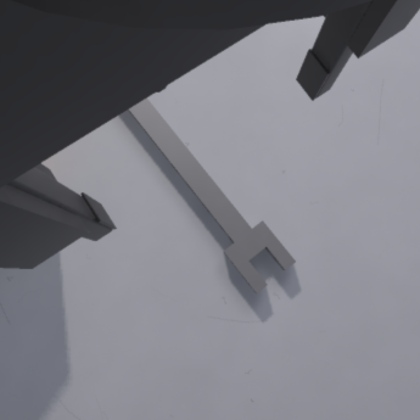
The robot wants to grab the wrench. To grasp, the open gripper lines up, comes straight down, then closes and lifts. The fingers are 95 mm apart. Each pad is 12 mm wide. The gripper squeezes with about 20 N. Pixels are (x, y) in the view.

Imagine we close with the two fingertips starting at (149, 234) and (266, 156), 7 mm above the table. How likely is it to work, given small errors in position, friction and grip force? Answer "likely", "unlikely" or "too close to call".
too close to call
